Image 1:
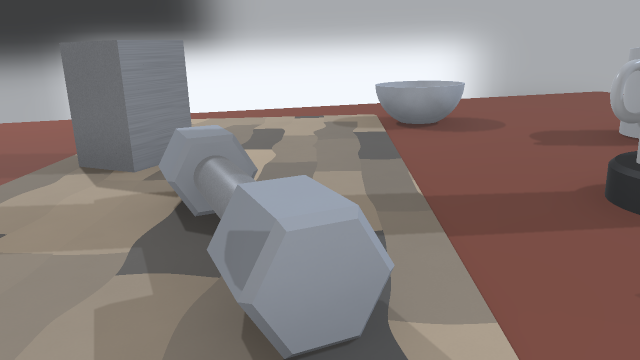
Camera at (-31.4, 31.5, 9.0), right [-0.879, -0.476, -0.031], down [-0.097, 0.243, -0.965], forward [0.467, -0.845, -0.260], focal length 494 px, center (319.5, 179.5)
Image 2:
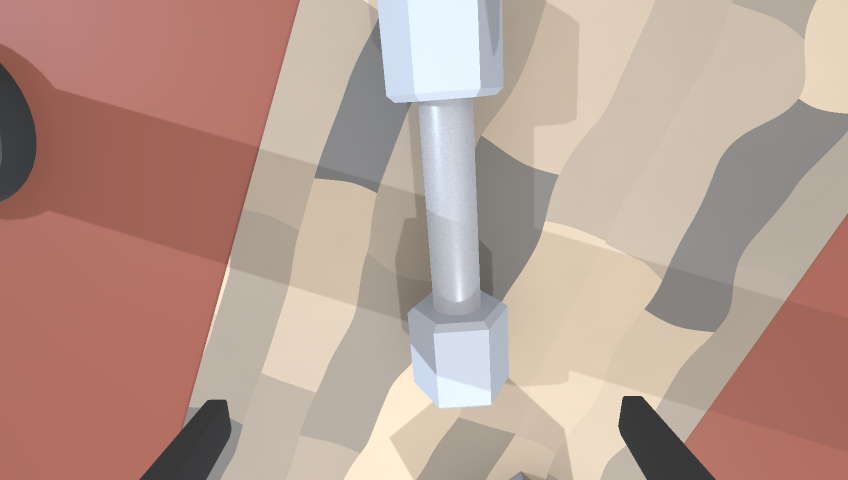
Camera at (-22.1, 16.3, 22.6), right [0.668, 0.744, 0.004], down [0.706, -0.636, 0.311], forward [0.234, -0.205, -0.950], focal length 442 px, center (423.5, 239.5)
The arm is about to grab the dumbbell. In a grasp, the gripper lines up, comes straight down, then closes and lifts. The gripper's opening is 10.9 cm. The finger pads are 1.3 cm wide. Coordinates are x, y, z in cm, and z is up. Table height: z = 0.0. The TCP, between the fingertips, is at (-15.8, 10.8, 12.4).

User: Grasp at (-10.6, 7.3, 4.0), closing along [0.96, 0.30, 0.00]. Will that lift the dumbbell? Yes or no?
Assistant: No
